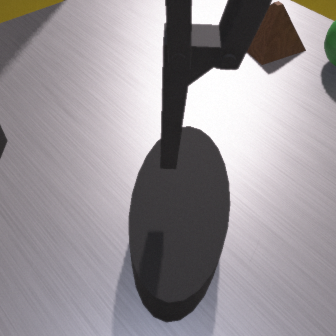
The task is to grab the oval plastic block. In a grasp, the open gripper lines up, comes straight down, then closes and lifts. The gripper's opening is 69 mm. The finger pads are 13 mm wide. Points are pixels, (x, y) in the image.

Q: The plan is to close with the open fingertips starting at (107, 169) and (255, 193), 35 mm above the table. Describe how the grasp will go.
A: The fingers miss it, and close on air.
